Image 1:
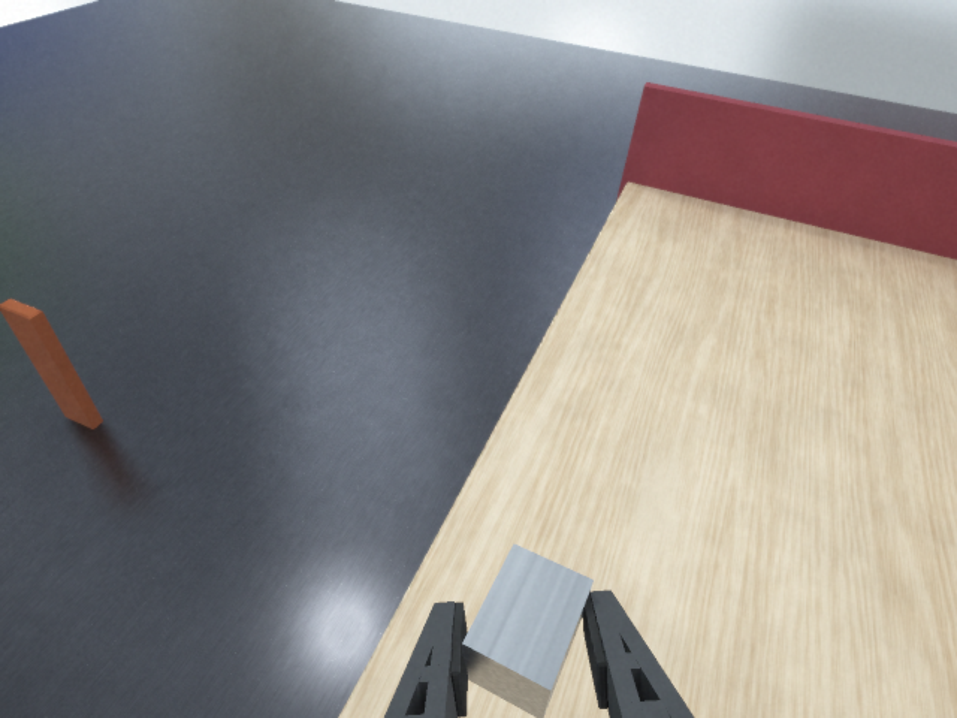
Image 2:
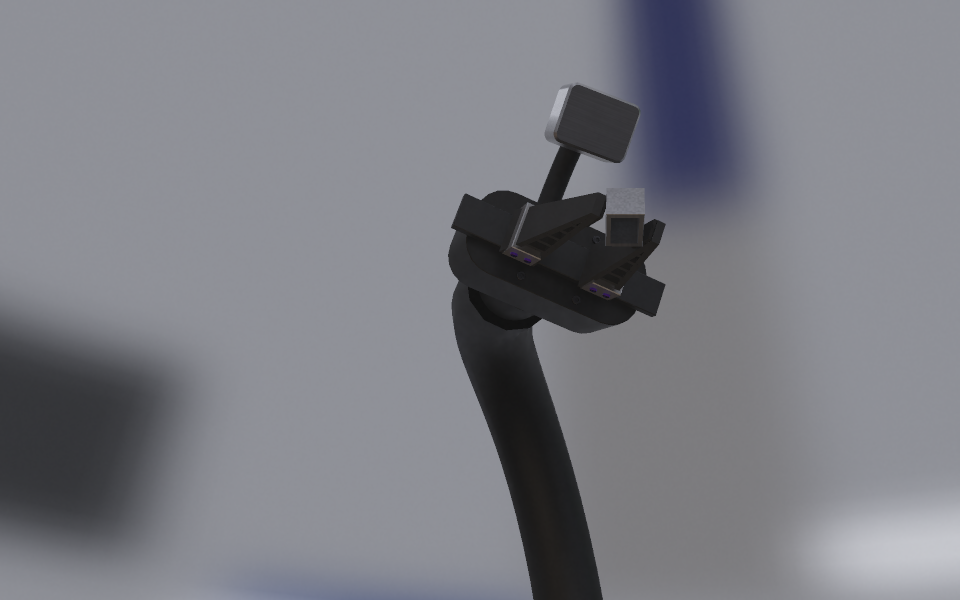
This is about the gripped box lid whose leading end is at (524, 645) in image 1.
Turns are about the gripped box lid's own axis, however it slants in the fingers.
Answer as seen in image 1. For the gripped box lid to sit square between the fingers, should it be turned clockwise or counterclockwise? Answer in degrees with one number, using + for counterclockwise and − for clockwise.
29
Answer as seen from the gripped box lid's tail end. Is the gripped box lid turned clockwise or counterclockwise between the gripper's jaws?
clockwise
